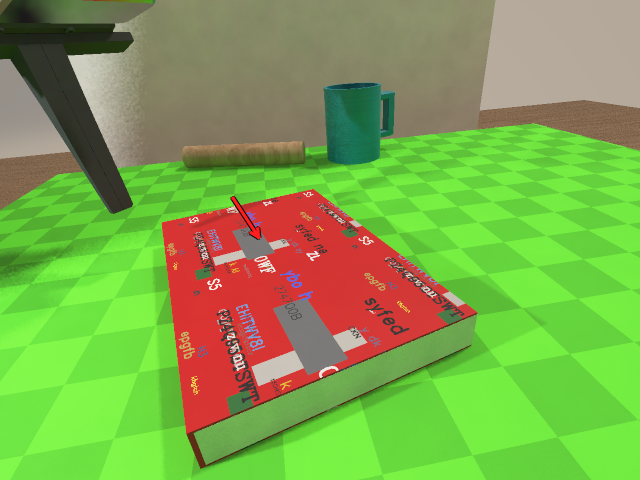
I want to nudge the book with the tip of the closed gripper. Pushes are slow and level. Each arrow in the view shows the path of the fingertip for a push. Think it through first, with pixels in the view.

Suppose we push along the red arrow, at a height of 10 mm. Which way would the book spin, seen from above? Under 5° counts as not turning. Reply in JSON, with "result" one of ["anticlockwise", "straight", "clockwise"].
Center of mass: [280, 269]
Path: [232, 197] to [258, 237]
The line of the push goes through the center of mass.
That leaves almost no lever to turn it.
Answer: {"result": "straight"}
